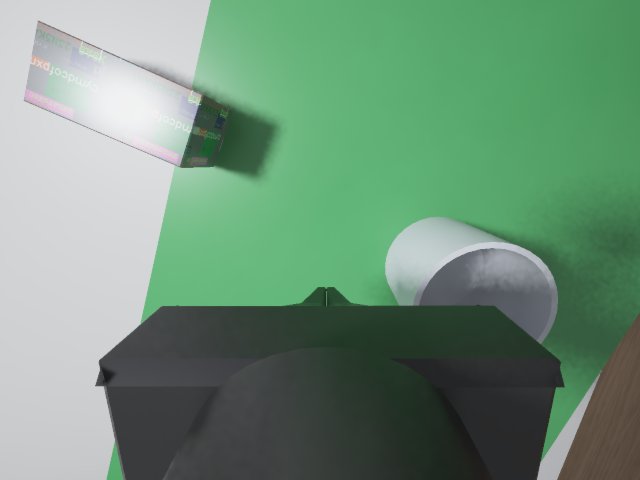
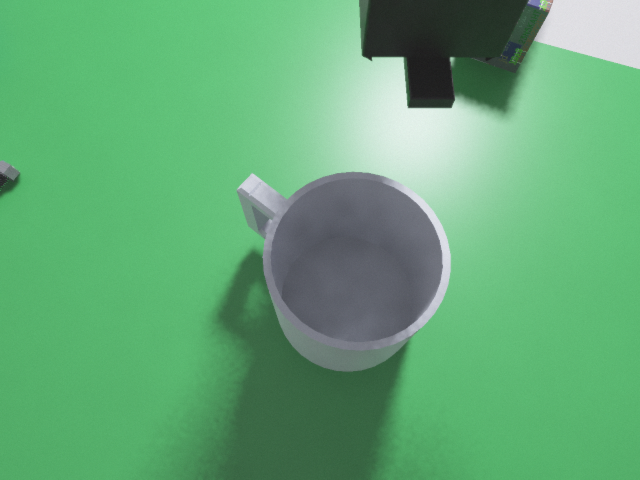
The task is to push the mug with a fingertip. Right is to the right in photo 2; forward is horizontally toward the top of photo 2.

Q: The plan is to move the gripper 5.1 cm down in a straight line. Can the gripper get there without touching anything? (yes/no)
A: yes
